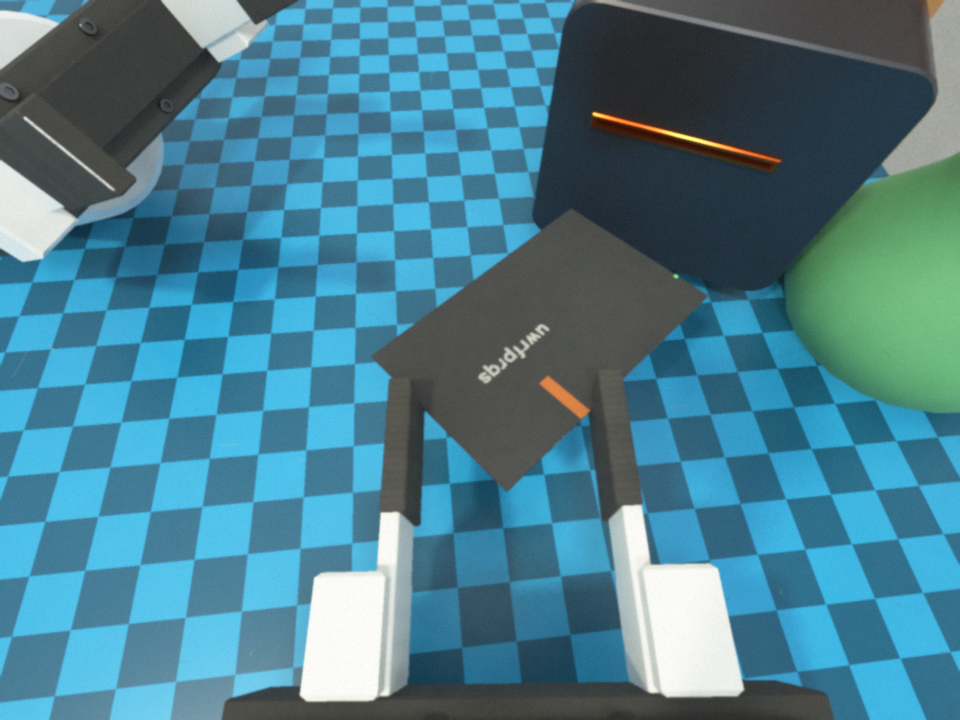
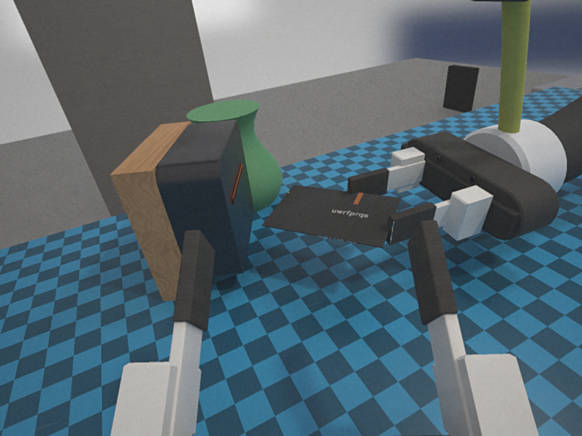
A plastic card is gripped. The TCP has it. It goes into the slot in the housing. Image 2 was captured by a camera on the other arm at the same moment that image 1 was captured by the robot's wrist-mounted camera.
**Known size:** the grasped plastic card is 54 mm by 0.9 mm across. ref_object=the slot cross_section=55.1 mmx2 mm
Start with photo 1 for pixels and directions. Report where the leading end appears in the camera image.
[635, 249]

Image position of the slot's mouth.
[681, 143]

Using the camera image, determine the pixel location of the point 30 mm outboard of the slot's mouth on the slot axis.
[664, 210]

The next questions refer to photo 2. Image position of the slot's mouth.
[238, 181]

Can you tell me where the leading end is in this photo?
[278, 203]

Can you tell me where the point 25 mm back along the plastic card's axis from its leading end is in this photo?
[308, 208]

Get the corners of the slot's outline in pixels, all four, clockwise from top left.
[242, 165], [242, 167], [234, 201], [233, 198]

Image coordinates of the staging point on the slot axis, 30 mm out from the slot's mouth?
[278, 178]

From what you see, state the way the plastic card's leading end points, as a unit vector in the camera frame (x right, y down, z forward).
[-0.89, -0.15, 0.42]

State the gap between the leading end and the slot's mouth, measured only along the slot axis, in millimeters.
27.5

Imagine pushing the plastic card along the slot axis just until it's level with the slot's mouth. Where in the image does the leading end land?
[243, 207]

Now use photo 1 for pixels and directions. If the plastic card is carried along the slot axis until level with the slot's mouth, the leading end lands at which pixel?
[651, 191]

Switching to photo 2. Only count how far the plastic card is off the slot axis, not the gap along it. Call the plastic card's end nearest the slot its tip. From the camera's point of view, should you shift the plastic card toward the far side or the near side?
The near side

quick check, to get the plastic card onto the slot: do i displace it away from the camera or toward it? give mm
toward the camera, 7.2 mm

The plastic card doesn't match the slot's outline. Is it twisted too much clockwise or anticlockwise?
anticlockwise

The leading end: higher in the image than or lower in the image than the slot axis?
Lower

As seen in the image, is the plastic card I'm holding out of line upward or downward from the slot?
downward

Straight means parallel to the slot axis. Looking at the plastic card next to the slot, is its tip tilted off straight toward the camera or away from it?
Its tip is tilted off away from the camera.

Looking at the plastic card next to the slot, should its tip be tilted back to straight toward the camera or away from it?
Its tip should be tilted back toward the camera.

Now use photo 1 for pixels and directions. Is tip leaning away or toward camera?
away

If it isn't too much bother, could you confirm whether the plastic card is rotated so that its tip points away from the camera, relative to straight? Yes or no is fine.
Yes
